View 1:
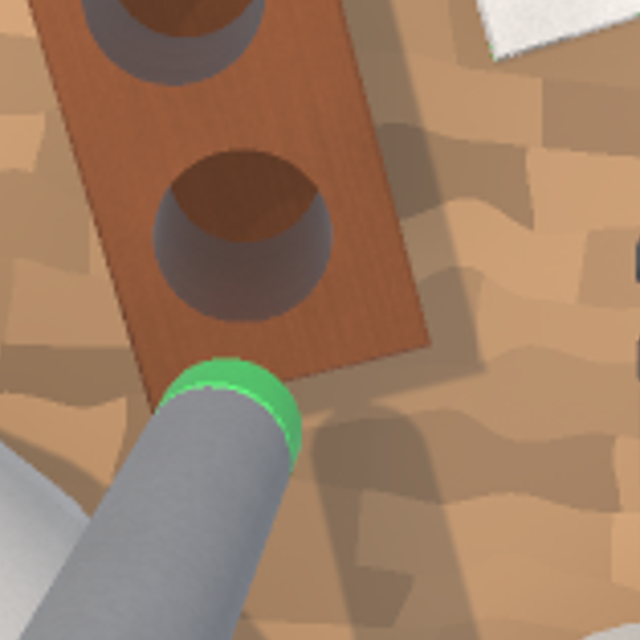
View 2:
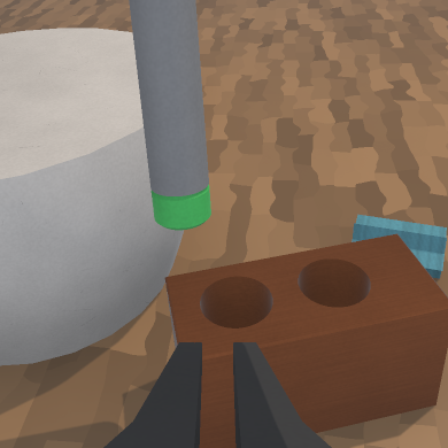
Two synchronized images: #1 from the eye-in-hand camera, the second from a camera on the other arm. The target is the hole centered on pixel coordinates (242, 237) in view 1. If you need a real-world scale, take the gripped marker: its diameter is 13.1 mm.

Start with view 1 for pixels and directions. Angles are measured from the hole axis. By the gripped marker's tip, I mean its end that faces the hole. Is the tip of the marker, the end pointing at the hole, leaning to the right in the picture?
Yes

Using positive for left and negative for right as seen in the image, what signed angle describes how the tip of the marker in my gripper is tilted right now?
-9°

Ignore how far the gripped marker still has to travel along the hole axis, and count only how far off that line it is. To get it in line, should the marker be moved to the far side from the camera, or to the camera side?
To the camera side, 11.0 mm.

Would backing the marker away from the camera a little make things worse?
Yes
